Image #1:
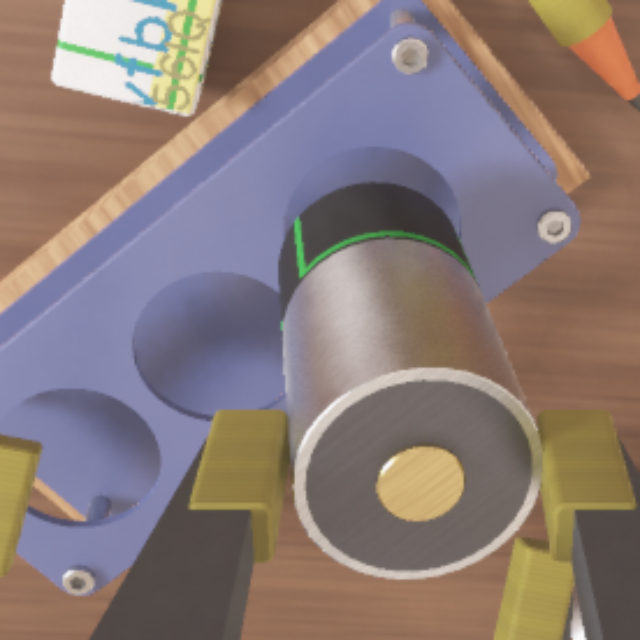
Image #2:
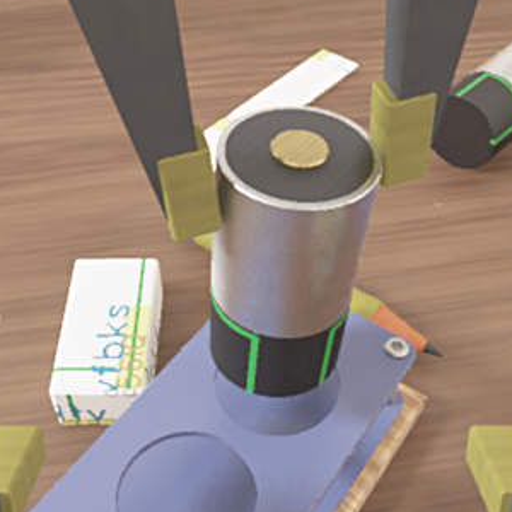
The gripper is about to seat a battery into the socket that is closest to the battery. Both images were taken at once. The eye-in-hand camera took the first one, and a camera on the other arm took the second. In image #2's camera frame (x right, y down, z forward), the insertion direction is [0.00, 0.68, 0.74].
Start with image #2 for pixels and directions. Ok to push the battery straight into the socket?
No. Swing the battery's rear end 3.9° to the left, pivoting on its tip. Shift the battery 1.0 mm to the right. Then guide it straight in.
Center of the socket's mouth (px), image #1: [373, 230]
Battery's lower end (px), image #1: [371, 267]
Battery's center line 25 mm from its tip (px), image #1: [387, 338]
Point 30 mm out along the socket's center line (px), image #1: [379, 305]
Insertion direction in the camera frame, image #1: [-0.07, -0.38, 0.92]
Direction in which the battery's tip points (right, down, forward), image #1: [-0.14, -0.38, 0.91]
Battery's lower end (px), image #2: [274, 344]
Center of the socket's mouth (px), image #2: [277, 380]
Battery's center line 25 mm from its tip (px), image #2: [282, 277]
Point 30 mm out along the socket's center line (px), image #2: [279, 309]
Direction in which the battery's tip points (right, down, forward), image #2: [-0.06, 0.69, 0.72]
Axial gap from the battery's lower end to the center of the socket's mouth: 16.2 mm
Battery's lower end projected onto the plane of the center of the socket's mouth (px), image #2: [273, 380]
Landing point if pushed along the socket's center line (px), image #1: [368, 229]
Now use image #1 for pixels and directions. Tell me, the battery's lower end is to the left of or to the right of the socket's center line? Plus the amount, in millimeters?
Left, 0.9 mm
